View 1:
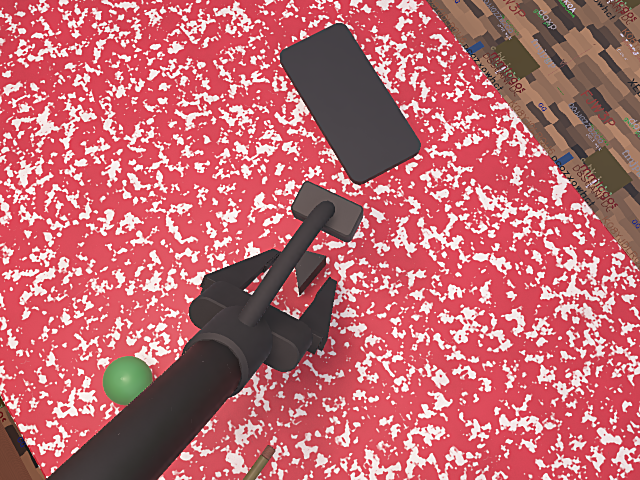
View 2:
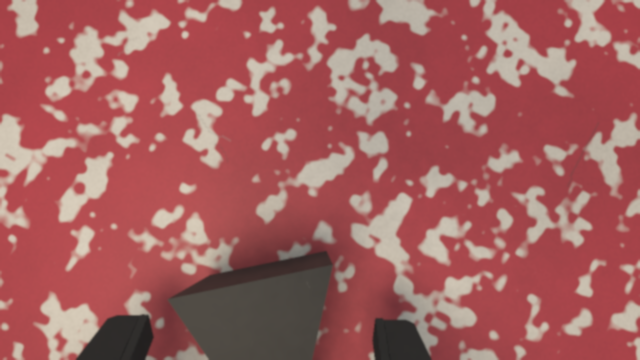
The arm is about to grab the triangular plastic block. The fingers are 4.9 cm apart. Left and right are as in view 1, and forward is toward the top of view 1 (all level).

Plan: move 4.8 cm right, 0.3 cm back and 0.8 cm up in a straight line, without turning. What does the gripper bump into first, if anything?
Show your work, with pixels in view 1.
Path of the gripper's tip: (304, 267) to (357, 268)
Height above the table: 2.1 cm to 2.9 cm
After 1.0 cm, a finger hits the triangular plastic block at (292, 252).
Answer: The triangular plastic block
